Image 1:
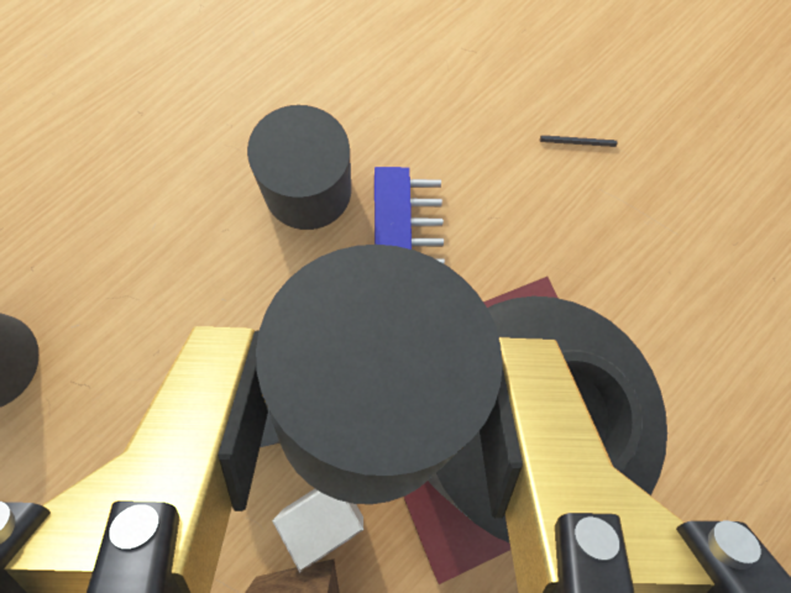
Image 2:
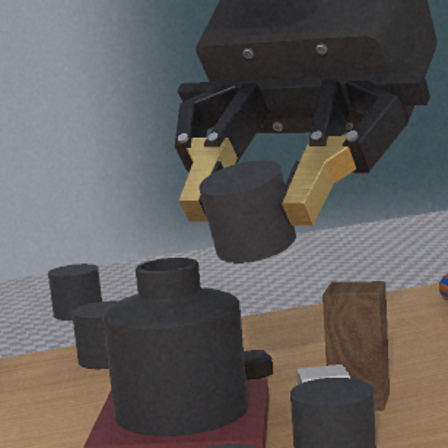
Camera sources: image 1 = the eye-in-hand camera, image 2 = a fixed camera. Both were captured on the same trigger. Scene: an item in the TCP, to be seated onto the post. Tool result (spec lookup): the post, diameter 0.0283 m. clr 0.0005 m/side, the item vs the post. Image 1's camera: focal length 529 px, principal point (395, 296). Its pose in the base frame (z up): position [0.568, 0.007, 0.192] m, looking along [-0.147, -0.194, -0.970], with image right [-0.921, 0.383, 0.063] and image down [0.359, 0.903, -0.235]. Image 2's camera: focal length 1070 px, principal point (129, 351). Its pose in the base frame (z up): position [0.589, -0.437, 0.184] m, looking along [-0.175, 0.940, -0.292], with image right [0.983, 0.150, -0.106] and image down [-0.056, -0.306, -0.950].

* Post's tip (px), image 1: (579, 415)
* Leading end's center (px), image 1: (367, 408)
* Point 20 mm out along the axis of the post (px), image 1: (624, 413)
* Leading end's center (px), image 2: (256, 244)
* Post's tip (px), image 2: (166, 264)
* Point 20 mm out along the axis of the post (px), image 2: (162, 219)
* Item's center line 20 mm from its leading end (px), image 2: (245, 200)
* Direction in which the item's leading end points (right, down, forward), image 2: [0.27, 0.85, 0.45]
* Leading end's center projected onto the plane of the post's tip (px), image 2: (257, 267)
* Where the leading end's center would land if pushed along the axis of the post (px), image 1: (366, 410)

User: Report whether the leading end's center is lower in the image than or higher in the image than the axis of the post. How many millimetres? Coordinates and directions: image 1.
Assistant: Higher, 1.1 mm

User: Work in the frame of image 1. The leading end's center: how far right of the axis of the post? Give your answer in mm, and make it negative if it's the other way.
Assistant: -44.7

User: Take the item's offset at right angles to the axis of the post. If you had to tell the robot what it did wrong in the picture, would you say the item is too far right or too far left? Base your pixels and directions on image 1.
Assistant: I'd say it's too far left.

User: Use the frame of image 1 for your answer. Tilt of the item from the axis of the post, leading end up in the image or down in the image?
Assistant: Down

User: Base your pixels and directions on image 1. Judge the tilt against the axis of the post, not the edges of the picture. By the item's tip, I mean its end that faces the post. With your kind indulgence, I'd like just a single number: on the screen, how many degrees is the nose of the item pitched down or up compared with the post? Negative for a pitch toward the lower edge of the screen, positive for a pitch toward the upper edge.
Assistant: -14.1°

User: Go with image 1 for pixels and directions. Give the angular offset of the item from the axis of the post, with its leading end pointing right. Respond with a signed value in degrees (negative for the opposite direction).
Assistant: -3.0

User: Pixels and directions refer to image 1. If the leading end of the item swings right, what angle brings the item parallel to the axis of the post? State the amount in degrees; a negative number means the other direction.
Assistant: +3.0
